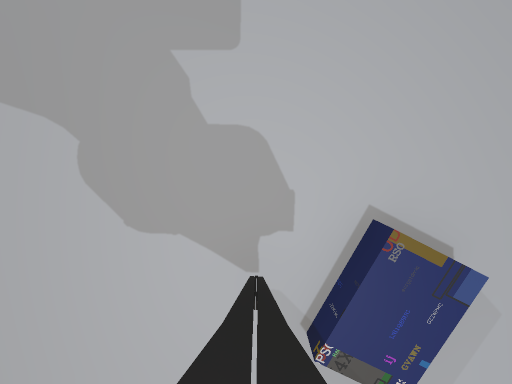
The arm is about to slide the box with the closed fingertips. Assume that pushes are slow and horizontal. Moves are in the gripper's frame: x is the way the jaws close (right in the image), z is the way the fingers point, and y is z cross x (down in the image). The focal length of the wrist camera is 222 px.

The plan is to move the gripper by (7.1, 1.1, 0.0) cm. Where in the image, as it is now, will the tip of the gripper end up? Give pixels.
(376, 300)

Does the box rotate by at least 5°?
No.

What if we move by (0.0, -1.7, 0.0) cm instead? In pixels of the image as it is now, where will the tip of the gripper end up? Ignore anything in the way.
(257, 251)
